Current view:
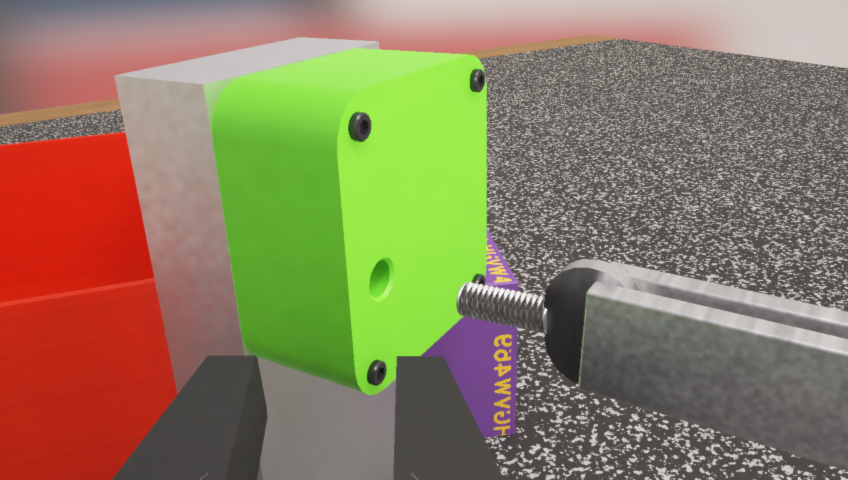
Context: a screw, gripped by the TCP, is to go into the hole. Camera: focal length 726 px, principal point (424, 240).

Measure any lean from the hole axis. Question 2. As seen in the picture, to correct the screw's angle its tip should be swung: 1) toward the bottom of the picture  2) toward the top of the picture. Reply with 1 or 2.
2
